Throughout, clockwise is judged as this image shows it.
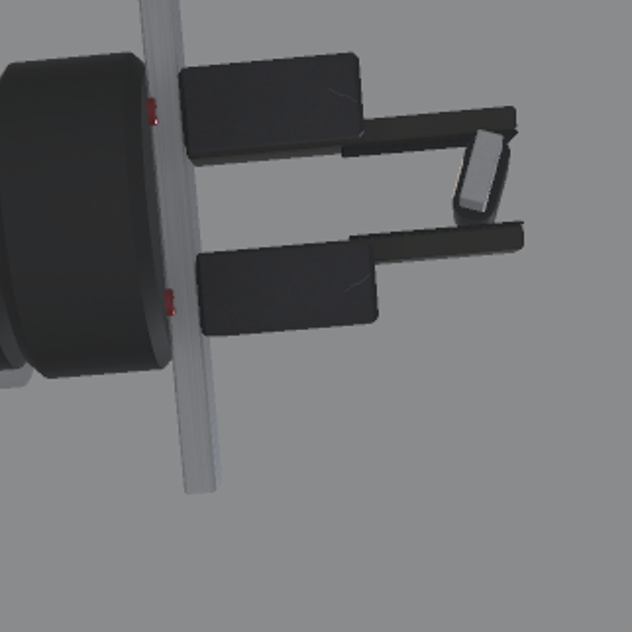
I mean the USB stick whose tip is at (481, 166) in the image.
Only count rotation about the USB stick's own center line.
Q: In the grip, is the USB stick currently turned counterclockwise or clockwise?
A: clockwise
